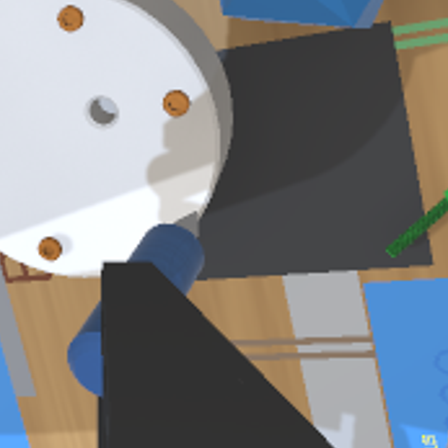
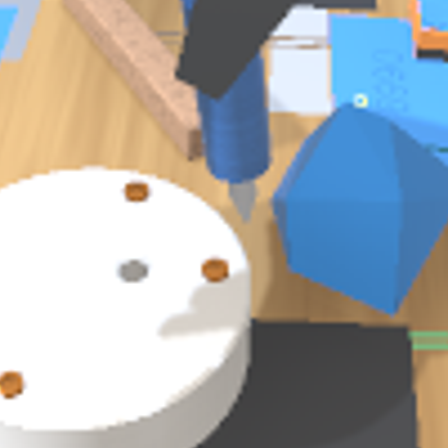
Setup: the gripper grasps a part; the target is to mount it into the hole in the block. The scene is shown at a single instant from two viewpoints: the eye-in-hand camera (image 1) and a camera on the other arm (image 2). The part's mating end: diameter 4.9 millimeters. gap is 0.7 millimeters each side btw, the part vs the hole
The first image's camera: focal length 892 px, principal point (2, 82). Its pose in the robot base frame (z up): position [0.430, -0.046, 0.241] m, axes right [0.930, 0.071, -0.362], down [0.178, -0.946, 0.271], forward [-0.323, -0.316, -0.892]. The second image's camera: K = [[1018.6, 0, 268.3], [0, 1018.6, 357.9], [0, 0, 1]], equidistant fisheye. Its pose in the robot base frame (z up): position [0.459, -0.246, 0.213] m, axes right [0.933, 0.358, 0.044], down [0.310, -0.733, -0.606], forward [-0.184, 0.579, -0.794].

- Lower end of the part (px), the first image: (196, 212)
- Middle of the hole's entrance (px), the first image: (101, 112)
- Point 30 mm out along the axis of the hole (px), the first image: (62, 157)
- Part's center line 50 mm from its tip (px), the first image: (104, 363)
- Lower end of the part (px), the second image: (246, 222)
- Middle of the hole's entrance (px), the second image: (132, 268)
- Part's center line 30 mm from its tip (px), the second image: (231, 96)
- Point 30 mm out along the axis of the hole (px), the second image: (124, 163)
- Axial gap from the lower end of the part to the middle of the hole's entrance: 30 mm
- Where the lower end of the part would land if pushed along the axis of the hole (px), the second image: (242, 325)
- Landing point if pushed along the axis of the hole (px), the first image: (218, 159)
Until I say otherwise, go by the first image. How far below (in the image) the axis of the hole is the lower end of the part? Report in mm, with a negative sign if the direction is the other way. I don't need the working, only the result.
8
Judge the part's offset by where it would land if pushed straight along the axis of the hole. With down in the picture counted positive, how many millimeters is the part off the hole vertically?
8 mm
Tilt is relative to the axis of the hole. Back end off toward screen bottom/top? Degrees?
Toward screen bottom, 4°
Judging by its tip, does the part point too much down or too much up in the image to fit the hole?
up
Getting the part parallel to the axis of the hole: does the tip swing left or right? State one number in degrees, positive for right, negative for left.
-6
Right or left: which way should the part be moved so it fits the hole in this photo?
left
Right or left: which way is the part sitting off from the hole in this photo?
right
